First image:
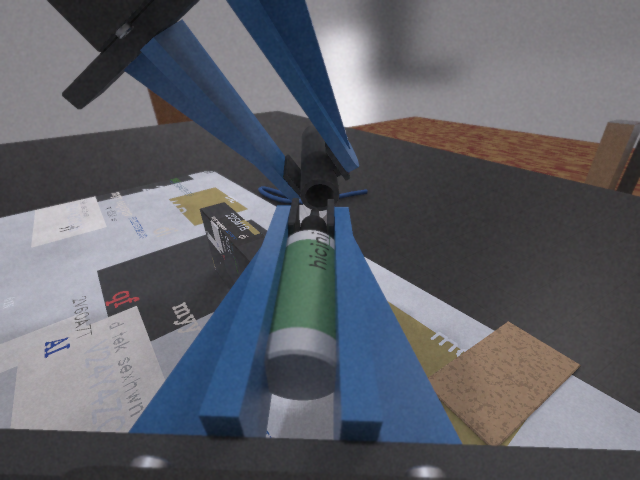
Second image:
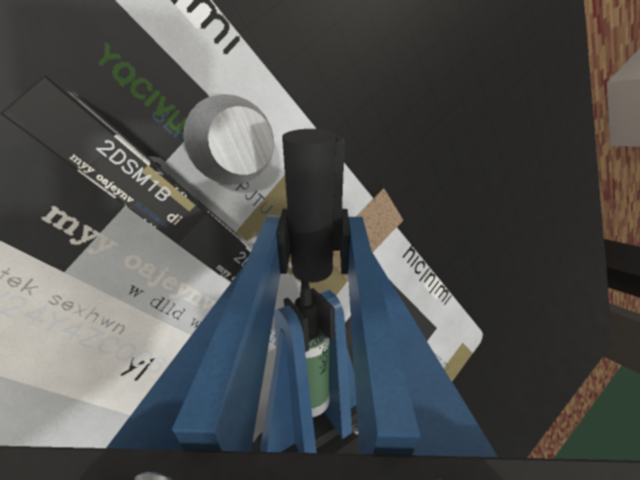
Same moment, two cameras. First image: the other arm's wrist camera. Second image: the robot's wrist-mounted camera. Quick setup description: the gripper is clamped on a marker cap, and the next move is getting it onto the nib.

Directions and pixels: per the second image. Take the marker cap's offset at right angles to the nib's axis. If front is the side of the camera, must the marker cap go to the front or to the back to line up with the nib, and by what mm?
To the back, 2 mm.
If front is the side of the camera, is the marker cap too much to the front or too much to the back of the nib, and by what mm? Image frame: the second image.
Too much to the front, 2 mm.
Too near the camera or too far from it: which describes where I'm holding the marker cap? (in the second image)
Too near the camera.
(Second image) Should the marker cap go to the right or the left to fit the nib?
It should go to the left.
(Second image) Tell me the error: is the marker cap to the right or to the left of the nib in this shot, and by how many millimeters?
To the right, 3 millimeters
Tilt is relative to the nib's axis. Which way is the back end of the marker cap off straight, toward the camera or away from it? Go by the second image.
Toward the camera, by 9°.
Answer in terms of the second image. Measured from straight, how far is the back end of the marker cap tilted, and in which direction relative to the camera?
9°, toward the camera
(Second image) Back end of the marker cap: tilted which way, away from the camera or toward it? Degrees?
Toward the camera, 9°
